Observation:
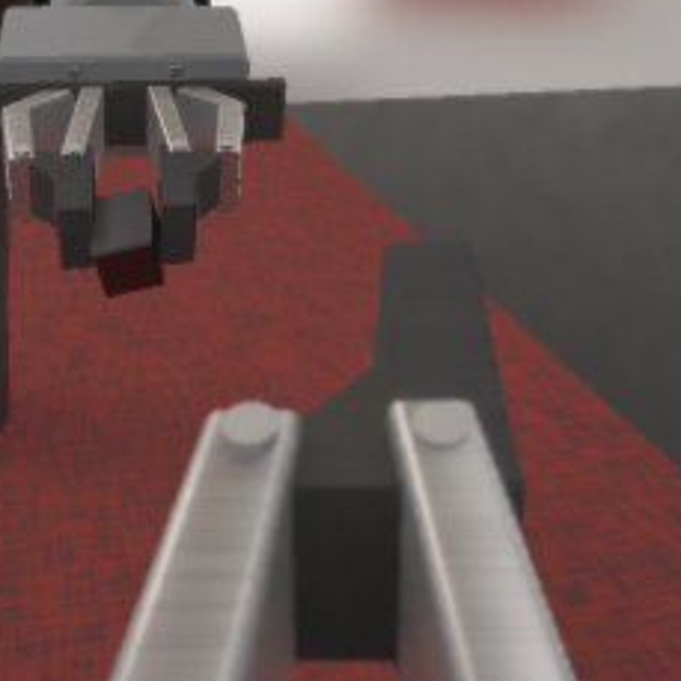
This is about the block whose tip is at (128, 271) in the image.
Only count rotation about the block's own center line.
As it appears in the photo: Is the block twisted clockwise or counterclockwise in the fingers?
counterclockwise
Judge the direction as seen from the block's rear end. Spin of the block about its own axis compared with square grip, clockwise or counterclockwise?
clockwise
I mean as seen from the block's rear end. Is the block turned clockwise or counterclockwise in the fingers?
clockwise
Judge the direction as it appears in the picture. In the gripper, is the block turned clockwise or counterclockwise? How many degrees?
13° counterclockwise
